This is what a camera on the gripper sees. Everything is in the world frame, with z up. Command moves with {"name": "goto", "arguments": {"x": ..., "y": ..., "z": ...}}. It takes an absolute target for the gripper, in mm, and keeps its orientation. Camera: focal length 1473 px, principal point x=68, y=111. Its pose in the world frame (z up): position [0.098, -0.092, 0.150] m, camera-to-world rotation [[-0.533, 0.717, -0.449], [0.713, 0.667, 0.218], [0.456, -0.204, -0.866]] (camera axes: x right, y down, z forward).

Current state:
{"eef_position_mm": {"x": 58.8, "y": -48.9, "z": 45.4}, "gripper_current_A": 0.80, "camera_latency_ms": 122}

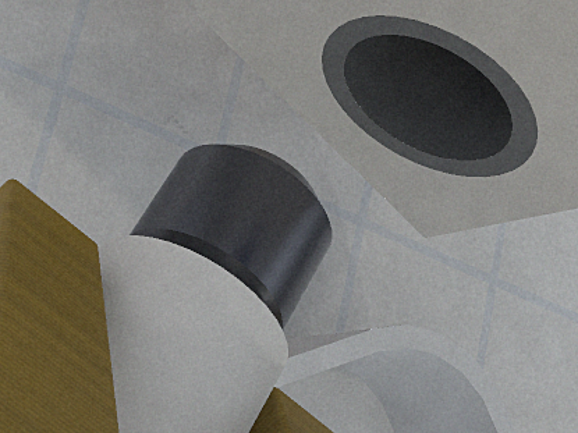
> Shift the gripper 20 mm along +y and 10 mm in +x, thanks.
{"name": "goto", "arguments": {"x": 68.8, "y": -28.9, "z": 45.4}}
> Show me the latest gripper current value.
0.80 A
